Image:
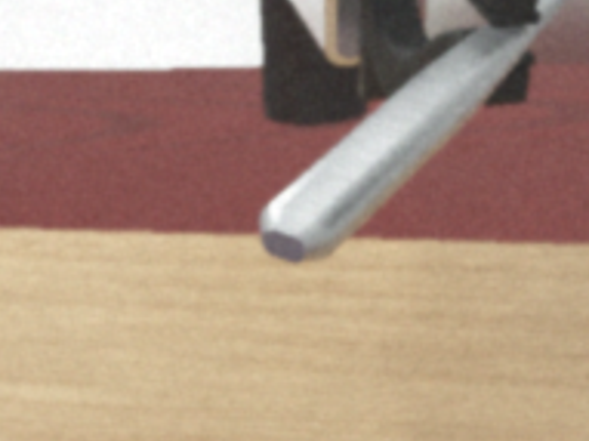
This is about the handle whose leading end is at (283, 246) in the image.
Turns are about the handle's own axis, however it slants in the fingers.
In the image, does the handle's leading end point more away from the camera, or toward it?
Toward
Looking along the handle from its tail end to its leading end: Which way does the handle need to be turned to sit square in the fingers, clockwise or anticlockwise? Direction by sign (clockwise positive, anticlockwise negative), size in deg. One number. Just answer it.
3
